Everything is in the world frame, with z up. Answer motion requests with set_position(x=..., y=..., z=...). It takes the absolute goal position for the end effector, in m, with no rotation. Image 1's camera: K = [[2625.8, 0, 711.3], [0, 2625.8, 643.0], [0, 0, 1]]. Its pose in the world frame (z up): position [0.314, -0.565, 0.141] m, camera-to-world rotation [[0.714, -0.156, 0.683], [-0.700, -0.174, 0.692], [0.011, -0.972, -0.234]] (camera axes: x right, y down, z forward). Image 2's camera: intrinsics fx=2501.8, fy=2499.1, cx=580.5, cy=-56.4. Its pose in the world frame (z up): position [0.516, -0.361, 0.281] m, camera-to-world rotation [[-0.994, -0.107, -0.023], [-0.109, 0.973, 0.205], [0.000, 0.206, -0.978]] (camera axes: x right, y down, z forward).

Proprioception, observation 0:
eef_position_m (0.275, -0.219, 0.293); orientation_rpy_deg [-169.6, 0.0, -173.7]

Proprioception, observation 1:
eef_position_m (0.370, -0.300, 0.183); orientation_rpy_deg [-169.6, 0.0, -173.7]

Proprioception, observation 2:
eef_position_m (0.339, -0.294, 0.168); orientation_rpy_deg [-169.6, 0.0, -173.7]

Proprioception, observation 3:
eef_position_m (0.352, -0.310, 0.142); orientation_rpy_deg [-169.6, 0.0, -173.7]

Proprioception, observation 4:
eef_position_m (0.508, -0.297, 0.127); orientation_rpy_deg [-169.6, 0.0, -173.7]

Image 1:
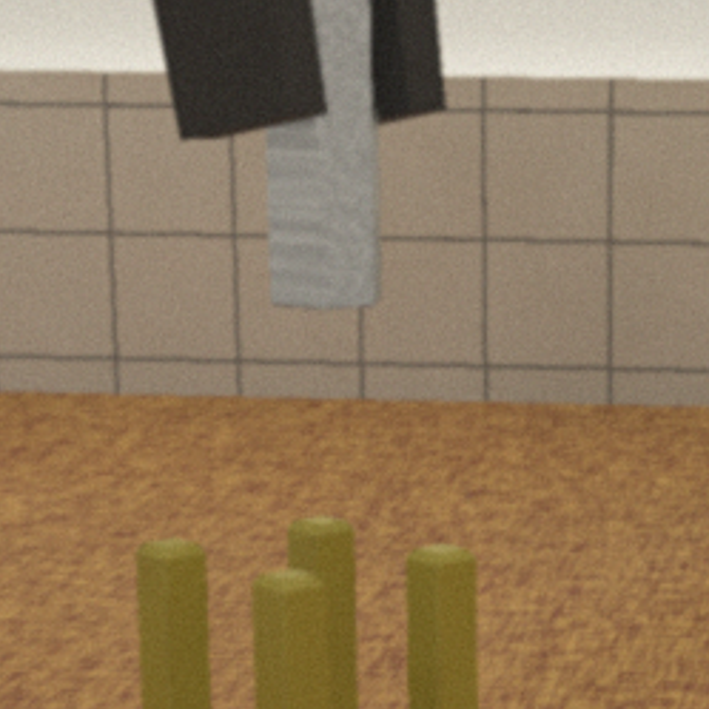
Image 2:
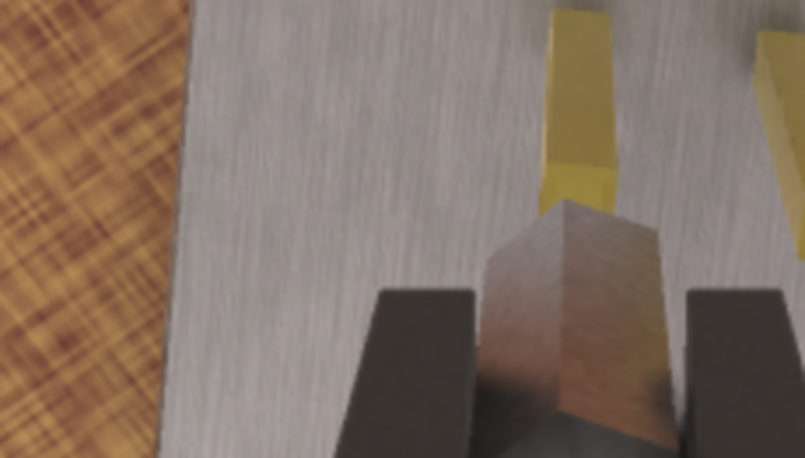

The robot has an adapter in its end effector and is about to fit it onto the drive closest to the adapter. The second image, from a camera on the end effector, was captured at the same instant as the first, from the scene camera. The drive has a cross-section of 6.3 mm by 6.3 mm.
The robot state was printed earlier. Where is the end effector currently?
(0.508, -0.297, 0.127)
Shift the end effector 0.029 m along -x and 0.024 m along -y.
set_position(x=0.479, y=-0.321, z=0.127)
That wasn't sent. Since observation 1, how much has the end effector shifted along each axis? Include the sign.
(0.138, 0.003, -0.056)
